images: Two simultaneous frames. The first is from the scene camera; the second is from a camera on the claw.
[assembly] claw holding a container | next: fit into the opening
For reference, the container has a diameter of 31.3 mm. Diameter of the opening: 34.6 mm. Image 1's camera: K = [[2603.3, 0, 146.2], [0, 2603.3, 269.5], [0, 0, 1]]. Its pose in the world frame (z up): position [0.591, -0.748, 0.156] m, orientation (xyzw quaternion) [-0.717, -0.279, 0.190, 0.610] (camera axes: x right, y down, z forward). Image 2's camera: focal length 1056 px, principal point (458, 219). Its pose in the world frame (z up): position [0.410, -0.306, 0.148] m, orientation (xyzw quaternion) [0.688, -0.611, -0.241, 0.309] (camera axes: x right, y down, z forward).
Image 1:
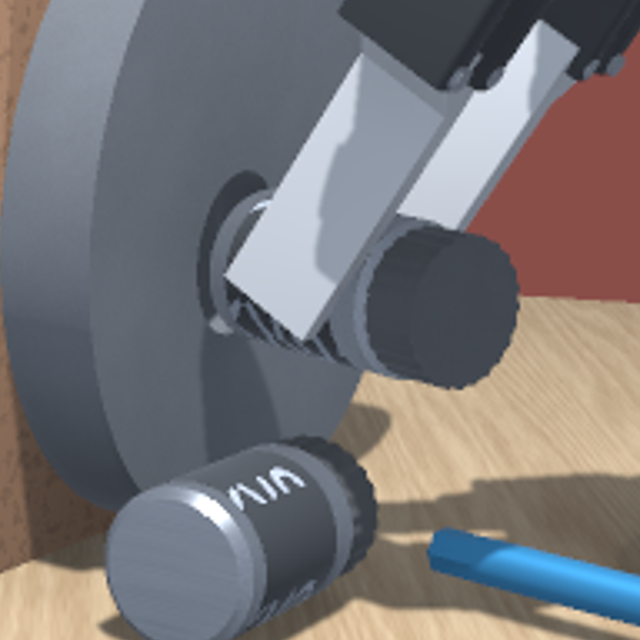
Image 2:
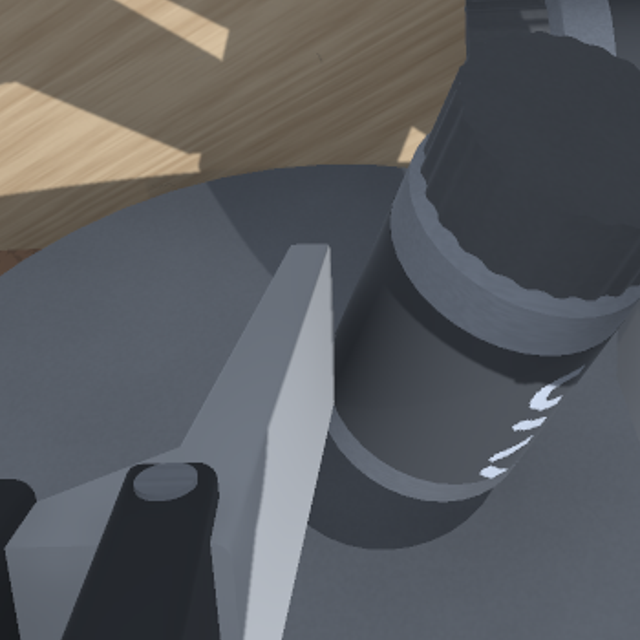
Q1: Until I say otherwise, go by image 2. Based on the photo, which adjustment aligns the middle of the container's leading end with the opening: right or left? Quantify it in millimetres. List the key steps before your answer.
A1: Leading end at (420, 408), opening at (389, 441)
Gap along the axis ≈ 8.1 mm
Pushed straight in, it lands at (422, 438)
Its miss has a component of 33.5 px right
Scale that way ≈ 6.69 px/mm
Offset = 33.5 / 6.69 = 5.0 mm
=> left, 5.0 mm

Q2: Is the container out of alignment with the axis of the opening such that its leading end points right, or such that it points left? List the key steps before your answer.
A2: Leading end at (420, 408)
50 mm back along its center line: (558, 172)
If it were straight, that would be at (402, 152)
The difference has a component of 154.0 px right
At about 8.95 px/mm, that's 154.0 / 8.95 = 17.2 mm
Its rear end leans asin(17.2 / 50) = 20° that way, so its leading end points left
=> left

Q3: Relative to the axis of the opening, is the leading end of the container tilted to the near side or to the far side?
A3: far side
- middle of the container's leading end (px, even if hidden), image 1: (260, 262)
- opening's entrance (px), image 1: (238, 252)
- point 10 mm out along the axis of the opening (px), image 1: (280, 259)
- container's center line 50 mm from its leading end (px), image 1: (435, 305)
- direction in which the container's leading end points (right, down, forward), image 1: [-0.63, -0.17, 0.76]
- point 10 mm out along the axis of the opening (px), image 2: (385, 403)
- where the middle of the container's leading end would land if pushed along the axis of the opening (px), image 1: (226, 256)

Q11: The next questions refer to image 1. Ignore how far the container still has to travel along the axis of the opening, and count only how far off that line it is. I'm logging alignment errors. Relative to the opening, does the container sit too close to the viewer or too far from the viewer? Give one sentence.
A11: It sits too close to the viewer.
